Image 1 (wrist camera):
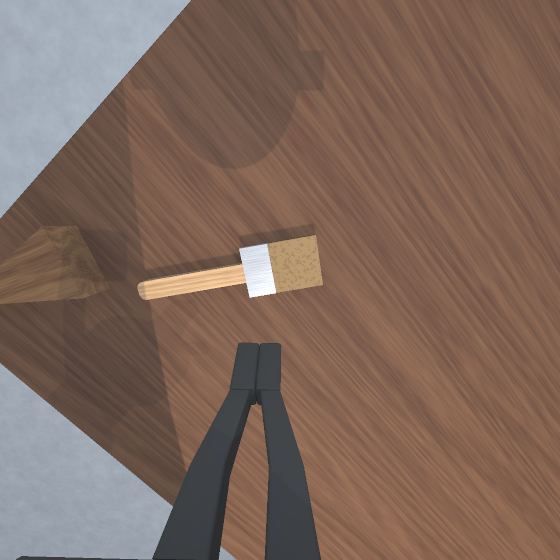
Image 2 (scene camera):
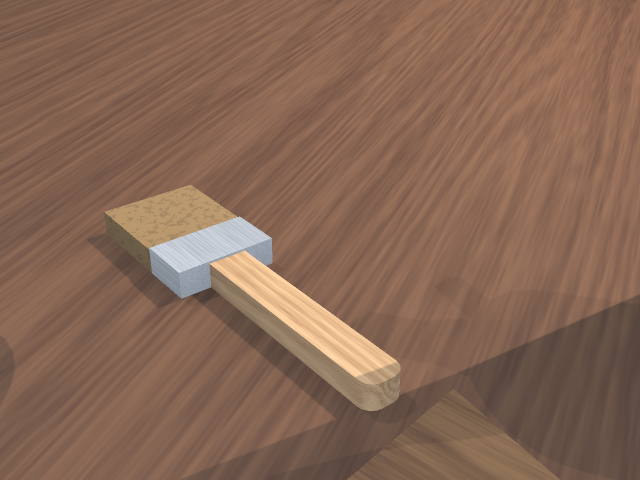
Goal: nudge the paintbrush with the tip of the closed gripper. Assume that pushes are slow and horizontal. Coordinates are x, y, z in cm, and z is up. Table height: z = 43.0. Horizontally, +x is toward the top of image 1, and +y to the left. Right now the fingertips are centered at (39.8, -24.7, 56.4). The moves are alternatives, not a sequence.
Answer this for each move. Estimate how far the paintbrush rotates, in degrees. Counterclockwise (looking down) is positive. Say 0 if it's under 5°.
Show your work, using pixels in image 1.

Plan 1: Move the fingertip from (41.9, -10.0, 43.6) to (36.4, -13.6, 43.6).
Center of mass: (246, 272)
Path: (119, 262) to (163, 317)
Looking along the push, its line passes 9.8 cm right of the center of mass.
Pushing on the right turns it counterclockwise.
Answer: 21

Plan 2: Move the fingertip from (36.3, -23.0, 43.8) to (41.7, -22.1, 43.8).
Center of mass: (246, 272)
Path: (255, 319) to (244, 265)
The line of the push goes through the center of mass.
That leaves almost no lever to turn it.
Answer: 0
